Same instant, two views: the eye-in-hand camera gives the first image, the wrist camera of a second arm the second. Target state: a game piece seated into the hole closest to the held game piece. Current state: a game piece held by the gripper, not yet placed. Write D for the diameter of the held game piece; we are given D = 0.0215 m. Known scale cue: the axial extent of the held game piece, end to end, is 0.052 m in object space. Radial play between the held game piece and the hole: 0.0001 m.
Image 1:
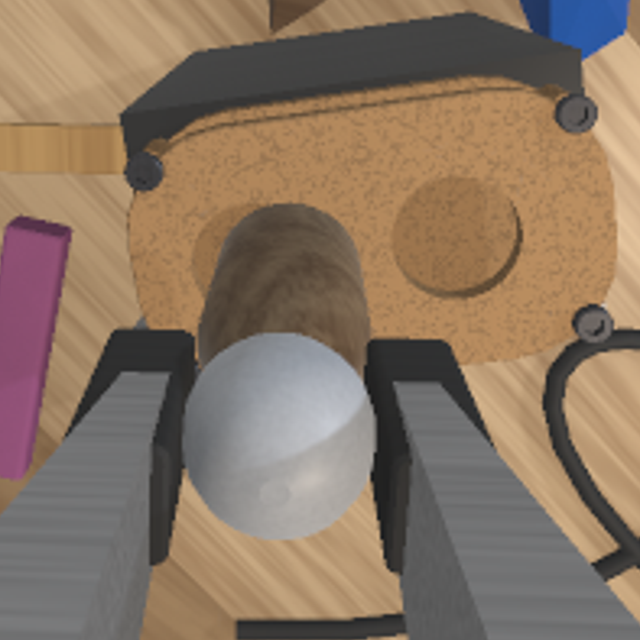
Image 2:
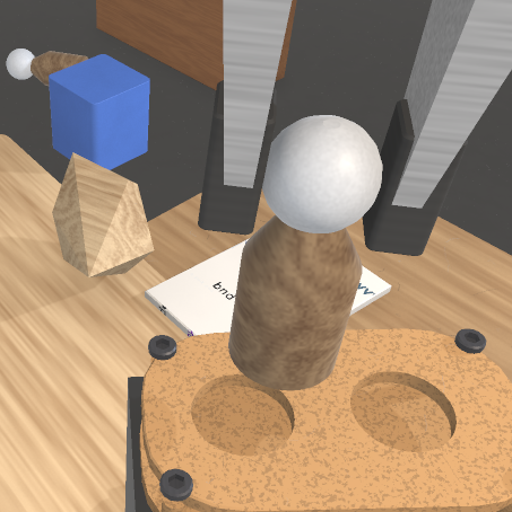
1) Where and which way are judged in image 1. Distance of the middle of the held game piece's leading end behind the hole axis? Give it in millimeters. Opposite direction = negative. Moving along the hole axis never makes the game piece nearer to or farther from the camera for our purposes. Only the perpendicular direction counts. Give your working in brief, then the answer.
Image 1: leading end at [289, 269], hole at [255, 264]
Image 2: leading end at [281, 351], hole at [242, 413]
Let g be the gap along the axis, d the offset away from image 1's camera, and s the offset to the right in image 1
s ≈ 5.5 mm
In image 1 it looks -0.1 mm out along the axis: 0.37 g + 0.93 d - 0.05 s = -0.1
In image 2 it looks 13.8 mm out along the axis: 0.63 g - 0.78 d + 0.02 s = 13.8
Solving: g = 14.7 mm, d = -5.7 mm
So: -5.7
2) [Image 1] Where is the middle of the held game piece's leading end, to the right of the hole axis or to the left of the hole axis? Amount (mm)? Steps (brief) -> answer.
Leading end at [289, 269], hole at [255, 264]
Gap along the axis ≈ 14.8 mm
Pushed straight in, it lands at [291, 236]
Its miss has a component of 32.3 px to the right
Scale that way ≈ 5.91 px/mm
Offset = 32.3 / 5.91 = 5.5 mm
So: 5.5 mm right
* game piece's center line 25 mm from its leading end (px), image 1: [284, 347]
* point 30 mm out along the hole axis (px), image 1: [240, 346]
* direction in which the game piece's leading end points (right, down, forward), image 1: [0.04, -0.20, 0.98]
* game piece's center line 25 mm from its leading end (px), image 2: [302, 257]
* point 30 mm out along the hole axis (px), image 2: [261, 312]
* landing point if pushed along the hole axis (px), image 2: [271, 397]
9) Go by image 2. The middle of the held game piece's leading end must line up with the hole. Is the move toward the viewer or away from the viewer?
toward
